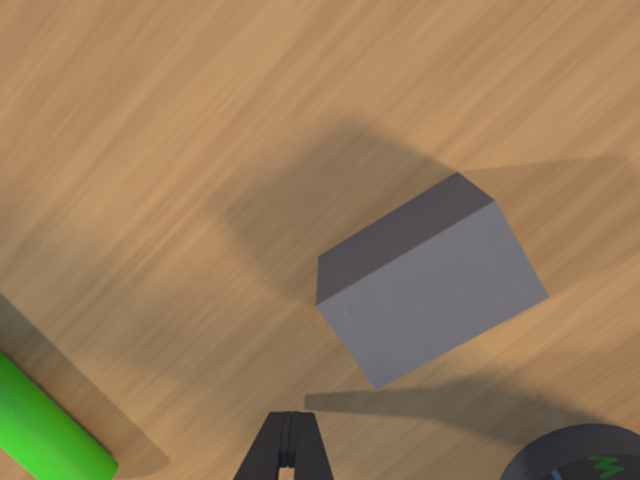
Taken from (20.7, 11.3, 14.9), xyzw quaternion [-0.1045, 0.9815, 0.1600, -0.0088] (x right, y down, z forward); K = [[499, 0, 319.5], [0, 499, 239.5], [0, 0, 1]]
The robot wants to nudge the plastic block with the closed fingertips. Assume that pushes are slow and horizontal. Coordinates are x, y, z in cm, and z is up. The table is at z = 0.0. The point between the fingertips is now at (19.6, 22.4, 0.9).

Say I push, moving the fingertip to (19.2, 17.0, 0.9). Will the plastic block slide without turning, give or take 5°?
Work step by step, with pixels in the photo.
The push goes from (292, 418) to (338, 276).
In the photo, it goes mostly up.
The center of mass is at (419, 274). Projected to the push's height, it's at (413, 262).
The push's line passes left of the center of mass.
Pushing up, left of the center of mass, turns it clockwise.
Answer: No

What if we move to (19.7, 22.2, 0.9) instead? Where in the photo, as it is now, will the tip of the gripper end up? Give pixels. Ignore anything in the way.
(288, 414)

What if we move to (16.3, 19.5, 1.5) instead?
(412, 376)

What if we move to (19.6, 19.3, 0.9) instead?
(310, 339)

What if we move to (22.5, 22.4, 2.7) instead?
(190, 438)

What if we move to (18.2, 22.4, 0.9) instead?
(331, 425)
